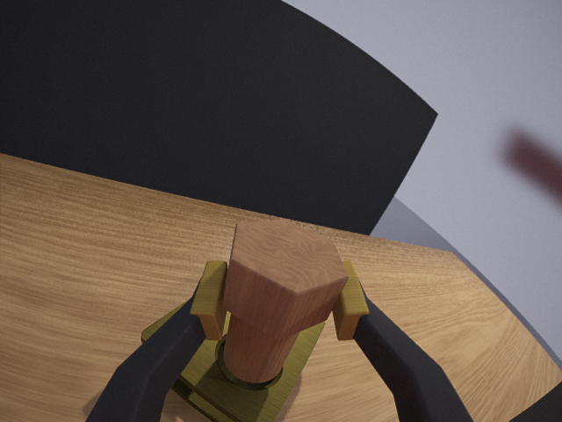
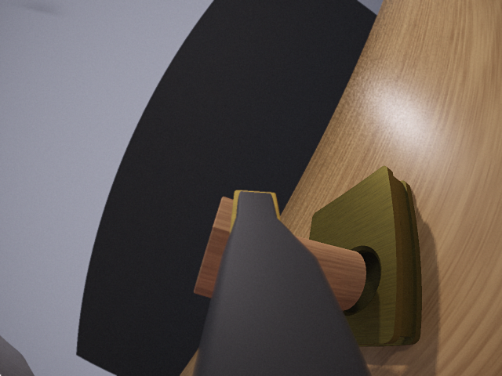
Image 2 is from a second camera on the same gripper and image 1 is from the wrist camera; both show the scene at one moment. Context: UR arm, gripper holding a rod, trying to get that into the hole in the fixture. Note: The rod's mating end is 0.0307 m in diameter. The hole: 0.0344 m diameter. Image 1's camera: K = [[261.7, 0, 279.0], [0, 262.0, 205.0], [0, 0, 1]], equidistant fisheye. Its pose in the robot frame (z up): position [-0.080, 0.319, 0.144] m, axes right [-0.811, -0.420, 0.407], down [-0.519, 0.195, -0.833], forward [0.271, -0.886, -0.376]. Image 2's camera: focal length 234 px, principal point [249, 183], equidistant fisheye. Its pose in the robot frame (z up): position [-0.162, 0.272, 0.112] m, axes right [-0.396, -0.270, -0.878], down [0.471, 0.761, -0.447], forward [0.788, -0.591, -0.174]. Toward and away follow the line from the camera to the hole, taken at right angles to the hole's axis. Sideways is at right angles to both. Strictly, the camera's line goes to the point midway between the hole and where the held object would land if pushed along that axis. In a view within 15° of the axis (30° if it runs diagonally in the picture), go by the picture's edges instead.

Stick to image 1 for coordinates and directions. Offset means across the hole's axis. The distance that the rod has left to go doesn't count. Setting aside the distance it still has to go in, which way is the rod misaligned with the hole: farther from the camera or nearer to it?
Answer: Nearer
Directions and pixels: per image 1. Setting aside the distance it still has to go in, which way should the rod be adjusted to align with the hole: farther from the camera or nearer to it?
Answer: Farther
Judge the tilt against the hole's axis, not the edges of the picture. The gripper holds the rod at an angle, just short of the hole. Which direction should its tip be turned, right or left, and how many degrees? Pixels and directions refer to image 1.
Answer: Left, 9 degrees
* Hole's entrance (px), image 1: [250, 358]
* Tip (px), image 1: [253, 357]
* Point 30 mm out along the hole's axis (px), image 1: [272, 328]
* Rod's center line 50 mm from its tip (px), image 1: [276, 290]
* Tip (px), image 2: [346, 280]
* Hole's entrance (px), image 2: [352, 280]
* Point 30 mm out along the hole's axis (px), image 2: [308, 263]
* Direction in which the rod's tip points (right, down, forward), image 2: [0.95, 0.31, 0.09]
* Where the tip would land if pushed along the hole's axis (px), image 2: [353, 283]
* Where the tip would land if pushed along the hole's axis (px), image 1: [249, 361]
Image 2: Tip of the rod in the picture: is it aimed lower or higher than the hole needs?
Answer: higher
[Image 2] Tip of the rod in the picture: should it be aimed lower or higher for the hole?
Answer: lower
